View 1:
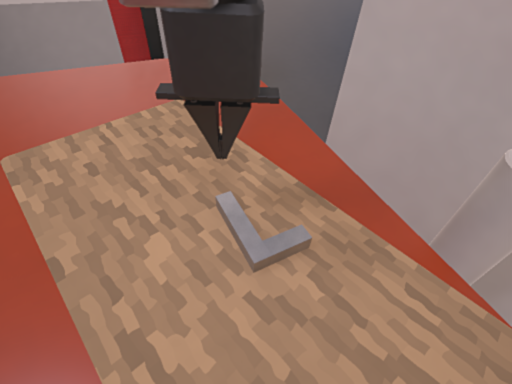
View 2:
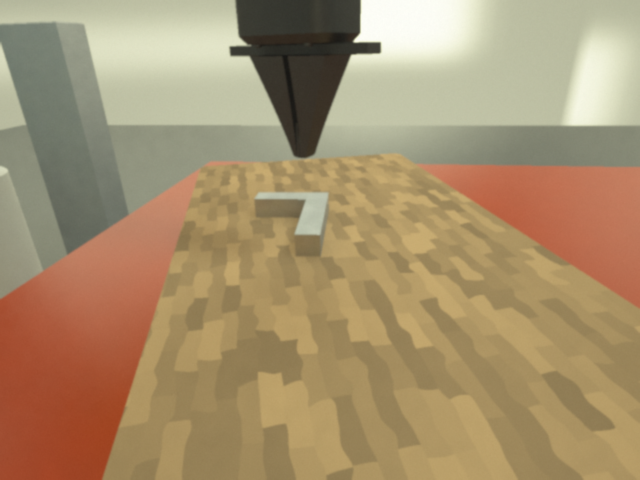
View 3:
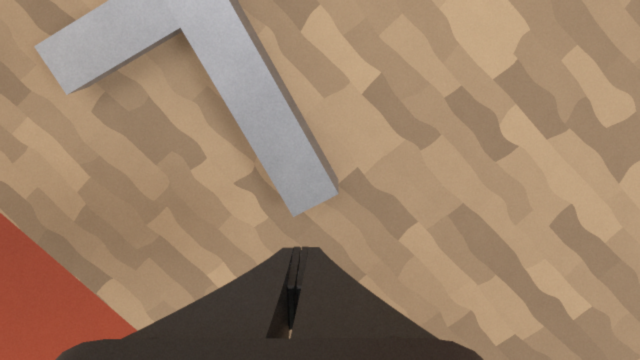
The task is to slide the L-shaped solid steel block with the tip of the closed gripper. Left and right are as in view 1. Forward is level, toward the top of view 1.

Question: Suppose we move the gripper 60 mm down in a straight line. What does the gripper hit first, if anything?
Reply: The L-shaped solid steel block
